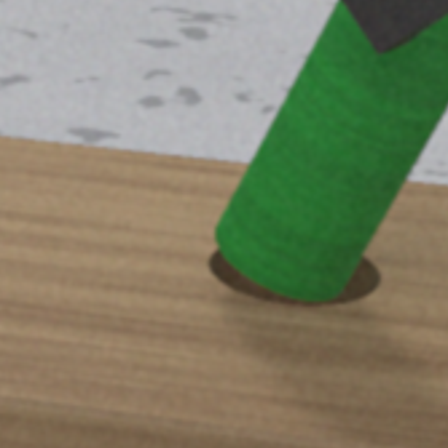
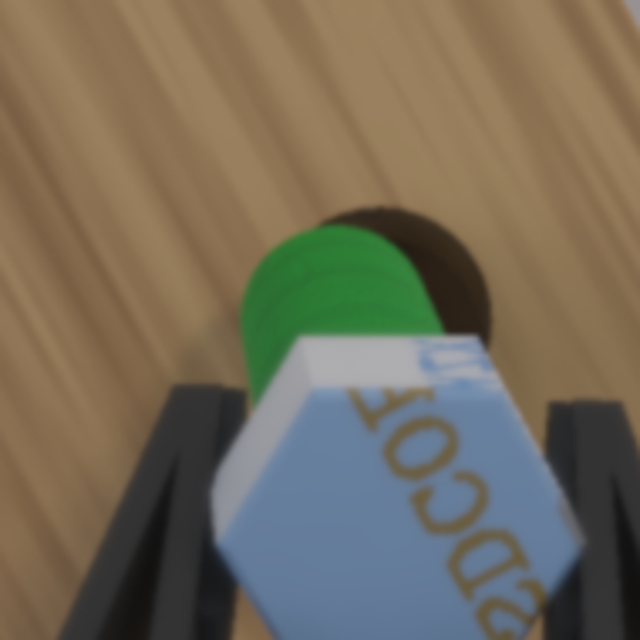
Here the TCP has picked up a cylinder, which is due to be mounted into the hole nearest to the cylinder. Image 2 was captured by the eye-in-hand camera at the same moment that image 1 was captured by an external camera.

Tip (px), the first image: (279, 257)
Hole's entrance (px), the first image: (294, 270)
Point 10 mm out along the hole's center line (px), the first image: (305, 177)
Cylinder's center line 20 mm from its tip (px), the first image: (371, 91)
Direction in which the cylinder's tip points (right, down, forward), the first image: [-0.30, 0.77, 0.57]
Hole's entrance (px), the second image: (379, 319)
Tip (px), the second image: (333, 318)
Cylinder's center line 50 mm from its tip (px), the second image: (400, 537)
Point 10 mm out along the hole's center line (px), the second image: (378, 305)
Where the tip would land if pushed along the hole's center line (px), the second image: (334, 322)
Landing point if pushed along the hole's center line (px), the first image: (276, 280)

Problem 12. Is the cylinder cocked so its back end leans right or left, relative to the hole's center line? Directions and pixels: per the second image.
Right

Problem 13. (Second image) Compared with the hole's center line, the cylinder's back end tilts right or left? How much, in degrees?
Right, 5 degrees

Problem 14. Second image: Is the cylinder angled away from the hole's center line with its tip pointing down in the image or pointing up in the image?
Up

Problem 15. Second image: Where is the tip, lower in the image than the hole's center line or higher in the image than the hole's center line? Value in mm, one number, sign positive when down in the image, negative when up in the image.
+0.2

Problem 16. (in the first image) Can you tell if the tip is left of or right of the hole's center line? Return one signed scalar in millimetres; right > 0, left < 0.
-1.6

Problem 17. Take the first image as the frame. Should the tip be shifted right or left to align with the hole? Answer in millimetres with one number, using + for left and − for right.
-1.6

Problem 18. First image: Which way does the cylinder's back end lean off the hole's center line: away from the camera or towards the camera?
Towards

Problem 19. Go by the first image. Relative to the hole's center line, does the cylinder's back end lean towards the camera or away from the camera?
Towards
